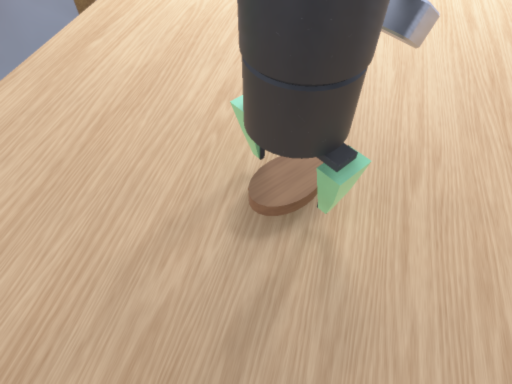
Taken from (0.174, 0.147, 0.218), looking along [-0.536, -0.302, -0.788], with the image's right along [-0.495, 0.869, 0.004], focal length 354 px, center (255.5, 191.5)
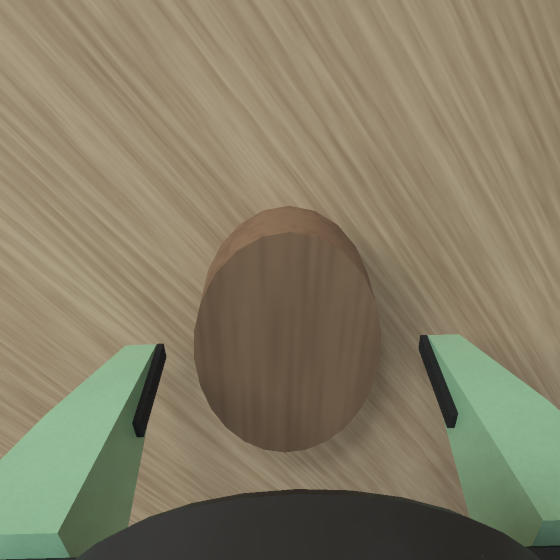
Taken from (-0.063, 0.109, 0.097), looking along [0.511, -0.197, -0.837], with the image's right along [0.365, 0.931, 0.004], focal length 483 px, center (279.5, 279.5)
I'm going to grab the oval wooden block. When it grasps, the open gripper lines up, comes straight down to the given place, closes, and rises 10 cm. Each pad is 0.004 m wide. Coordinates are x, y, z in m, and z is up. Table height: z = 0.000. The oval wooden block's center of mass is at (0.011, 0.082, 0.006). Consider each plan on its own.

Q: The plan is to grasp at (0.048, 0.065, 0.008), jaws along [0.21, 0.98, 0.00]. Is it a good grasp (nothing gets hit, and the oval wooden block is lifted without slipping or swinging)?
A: No

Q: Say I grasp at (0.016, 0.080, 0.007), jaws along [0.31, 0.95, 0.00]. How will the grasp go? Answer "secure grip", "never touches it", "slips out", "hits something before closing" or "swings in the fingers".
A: secure grip

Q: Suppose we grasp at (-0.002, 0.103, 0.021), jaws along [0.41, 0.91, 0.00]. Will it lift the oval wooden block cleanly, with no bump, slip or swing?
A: No
